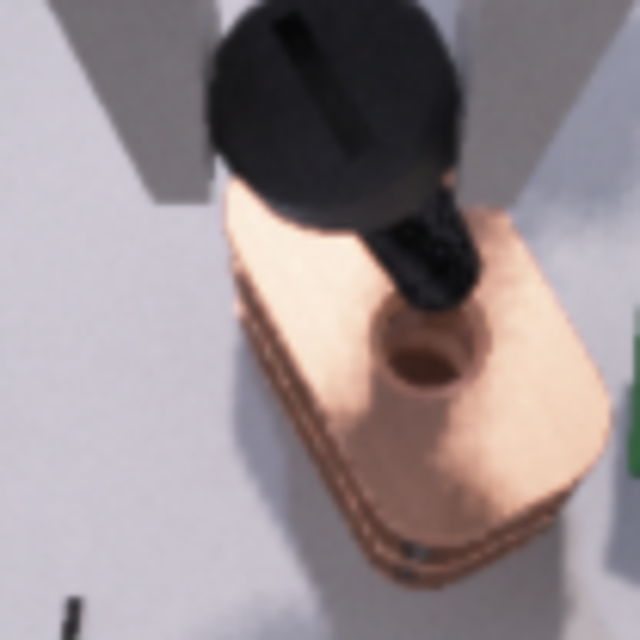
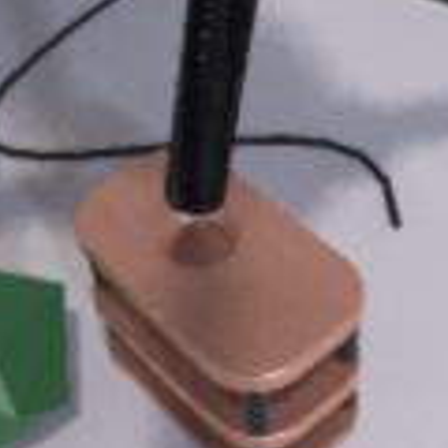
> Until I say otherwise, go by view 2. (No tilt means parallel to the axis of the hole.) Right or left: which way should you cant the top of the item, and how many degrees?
Left, 12.1 degrees

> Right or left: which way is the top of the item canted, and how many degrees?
Right, 12.1 degrees

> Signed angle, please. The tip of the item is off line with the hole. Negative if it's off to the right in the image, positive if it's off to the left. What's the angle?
12.1°

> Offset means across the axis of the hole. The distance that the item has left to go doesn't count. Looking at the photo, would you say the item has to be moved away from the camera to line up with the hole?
Yes

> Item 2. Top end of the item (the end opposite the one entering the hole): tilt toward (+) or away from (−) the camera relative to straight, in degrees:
-6.2°

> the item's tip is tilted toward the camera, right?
yes
